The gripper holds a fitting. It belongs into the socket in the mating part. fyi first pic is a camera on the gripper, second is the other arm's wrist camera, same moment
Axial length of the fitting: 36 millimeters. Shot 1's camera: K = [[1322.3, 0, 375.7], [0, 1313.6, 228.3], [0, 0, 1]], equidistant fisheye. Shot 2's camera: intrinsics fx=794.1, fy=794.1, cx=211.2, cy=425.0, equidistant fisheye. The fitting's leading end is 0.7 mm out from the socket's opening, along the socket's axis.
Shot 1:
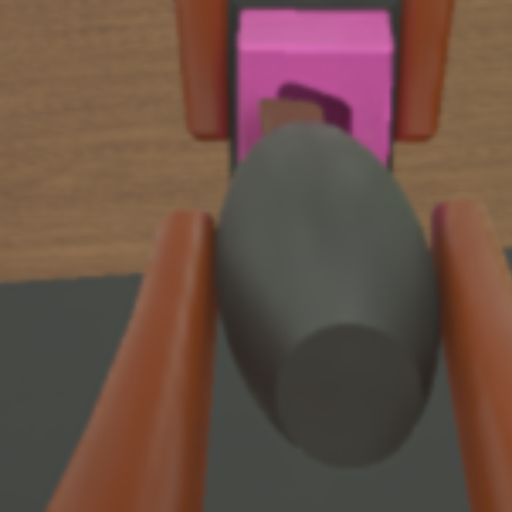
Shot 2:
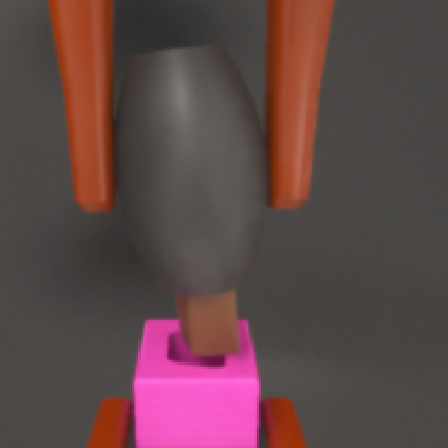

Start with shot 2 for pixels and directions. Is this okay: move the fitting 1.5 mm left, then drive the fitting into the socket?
No. Swing the fitting's back end 6° right and 3° closer to the camera, pivoting on its leading end. Twist it 11° clockwise, as seen from its back end. Then make that move, and slide it straight in.
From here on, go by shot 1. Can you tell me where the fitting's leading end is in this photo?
(298, 148)
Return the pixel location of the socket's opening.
(313, 150)
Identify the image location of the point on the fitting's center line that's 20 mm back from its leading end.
(323, 270)
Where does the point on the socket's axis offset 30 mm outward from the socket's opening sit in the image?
(319, 333)
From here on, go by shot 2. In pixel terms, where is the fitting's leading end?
(208, 342)
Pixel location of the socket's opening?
(196, 345)
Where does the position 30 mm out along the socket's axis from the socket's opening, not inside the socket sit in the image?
(196, 108)
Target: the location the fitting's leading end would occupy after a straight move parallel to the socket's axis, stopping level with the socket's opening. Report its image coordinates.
(208, 347)
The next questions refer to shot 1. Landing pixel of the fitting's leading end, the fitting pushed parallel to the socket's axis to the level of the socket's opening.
(298, 145)
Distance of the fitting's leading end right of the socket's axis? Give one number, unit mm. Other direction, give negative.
-1.5
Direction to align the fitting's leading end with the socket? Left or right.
Right
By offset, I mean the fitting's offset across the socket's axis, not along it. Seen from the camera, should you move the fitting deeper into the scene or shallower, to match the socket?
Deeper
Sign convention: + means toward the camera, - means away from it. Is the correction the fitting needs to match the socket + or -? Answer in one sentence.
The correction is -.
